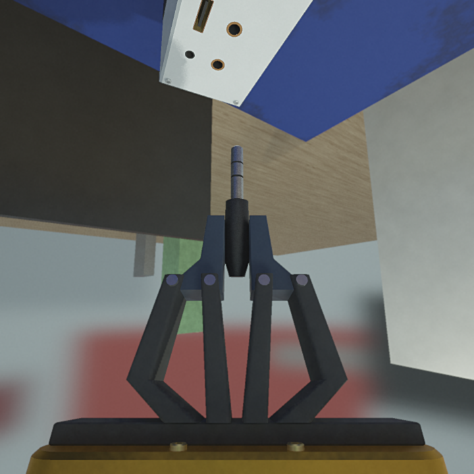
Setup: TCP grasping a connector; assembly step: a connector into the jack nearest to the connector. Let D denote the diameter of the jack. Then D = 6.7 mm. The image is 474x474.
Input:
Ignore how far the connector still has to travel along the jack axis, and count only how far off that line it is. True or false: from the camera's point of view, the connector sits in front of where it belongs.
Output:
False
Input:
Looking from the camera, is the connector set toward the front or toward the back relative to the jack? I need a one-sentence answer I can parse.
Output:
It is set toward the back.
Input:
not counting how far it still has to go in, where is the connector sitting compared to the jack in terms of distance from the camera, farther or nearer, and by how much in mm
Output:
farther, 2 mm
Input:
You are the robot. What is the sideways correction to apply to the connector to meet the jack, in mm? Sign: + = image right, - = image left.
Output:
-1 mm
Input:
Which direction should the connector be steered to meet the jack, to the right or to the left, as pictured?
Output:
It should be steered to the left.
